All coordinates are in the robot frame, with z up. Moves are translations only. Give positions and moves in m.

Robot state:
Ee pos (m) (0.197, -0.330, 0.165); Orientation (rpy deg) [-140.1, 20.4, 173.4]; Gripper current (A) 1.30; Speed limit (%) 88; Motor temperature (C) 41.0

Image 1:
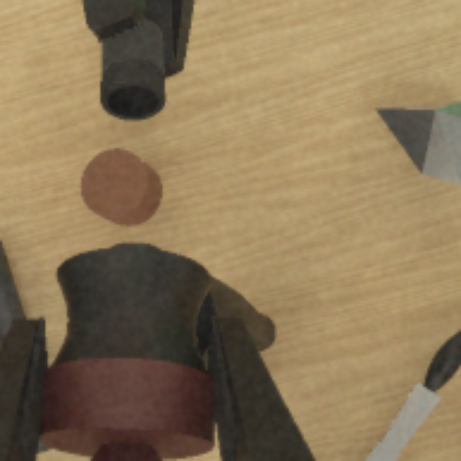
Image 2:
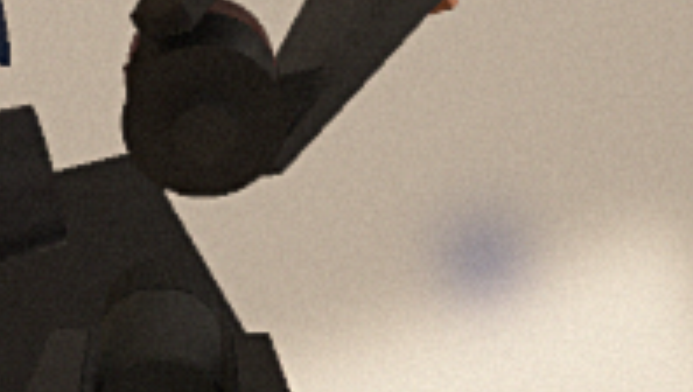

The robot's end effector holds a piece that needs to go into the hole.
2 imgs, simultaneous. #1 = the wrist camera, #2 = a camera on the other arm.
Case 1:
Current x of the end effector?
0.197 m
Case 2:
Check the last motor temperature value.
41.0 C
